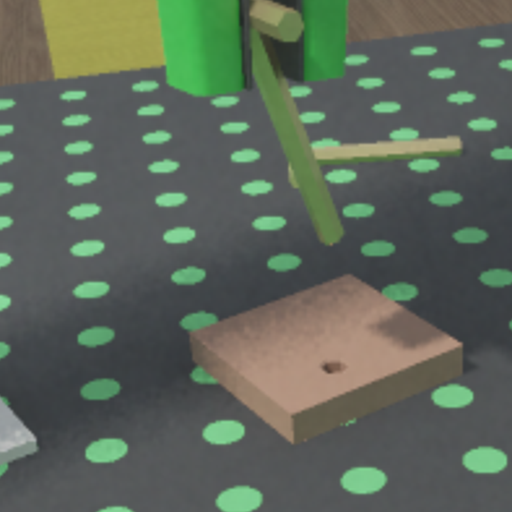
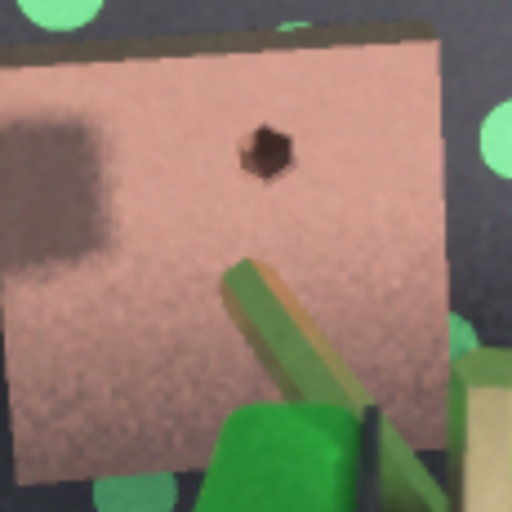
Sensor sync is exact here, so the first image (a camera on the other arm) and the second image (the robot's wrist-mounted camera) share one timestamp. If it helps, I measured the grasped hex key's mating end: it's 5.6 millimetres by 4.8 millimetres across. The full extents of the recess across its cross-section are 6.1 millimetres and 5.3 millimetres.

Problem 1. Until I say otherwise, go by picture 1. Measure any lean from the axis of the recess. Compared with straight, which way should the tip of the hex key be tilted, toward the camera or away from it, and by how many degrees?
Toward the camera, 7.6°

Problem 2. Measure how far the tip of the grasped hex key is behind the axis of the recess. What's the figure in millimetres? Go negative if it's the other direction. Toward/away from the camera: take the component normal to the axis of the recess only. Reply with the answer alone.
+1.2

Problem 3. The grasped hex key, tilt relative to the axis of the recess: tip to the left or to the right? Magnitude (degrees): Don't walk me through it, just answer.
right, 15.7°

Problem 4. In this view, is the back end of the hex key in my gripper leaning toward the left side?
Yes

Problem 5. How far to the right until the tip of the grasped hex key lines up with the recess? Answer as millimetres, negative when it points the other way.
-1.4

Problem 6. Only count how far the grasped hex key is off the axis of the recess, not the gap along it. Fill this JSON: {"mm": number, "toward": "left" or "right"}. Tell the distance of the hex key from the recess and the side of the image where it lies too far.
{"mm": 1.4, "toward": "right"}
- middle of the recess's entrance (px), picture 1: [334, 365]
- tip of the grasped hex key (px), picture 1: [332, 238]
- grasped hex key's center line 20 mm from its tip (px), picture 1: [301, 157]
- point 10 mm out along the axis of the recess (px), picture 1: [332, 326]
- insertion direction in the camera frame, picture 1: [0.06, 0.76, 0.64]
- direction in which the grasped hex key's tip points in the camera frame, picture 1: [0.33, 0.63, 0.71]
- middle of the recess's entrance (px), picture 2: [264, 155]
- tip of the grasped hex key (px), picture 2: [246, 283]
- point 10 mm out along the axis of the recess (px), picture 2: [264, 191]
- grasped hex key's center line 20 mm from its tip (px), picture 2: [320, 389]
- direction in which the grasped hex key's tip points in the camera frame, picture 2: [-0.40, -0.20, 0.90]
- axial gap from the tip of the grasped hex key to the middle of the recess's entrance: 30.6 mm
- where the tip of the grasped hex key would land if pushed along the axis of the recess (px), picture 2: [247, 158]
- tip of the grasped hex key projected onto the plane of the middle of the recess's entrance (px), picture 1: [340, 362]
